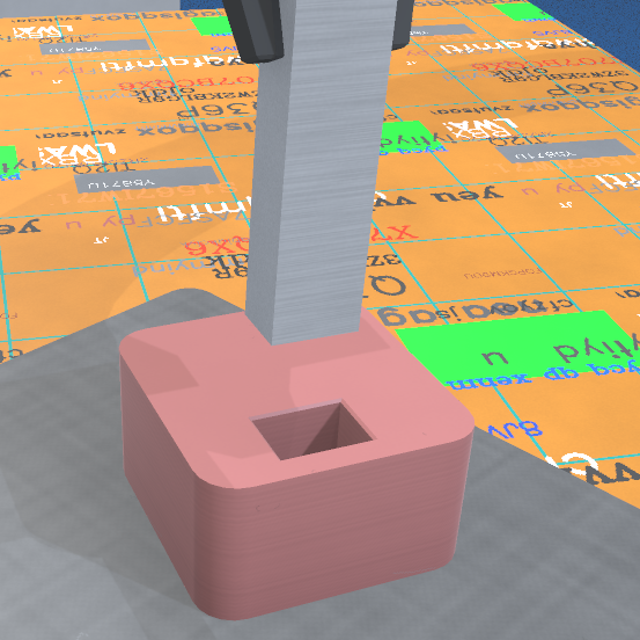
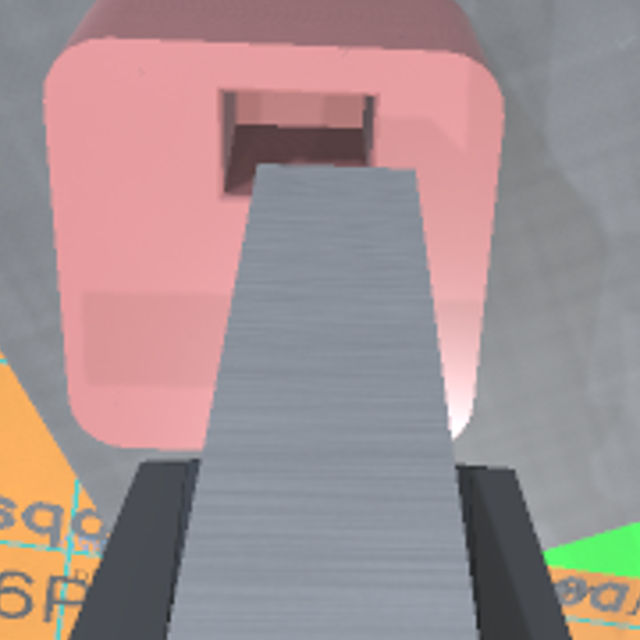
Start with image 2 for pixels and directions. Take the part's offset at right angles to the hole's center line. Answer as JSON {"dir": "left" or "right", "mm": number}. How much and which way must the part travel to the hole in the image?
{"dir": "left", "mm": 5.9}
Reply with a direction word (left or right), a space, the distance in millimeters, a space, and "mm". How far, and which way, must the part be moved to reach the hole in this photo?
left 5.9 mm
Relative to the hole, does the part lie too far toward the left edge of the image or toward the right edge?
It lies too far toward the right edge.
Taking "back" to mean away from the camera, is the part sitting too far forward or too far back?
too far forward
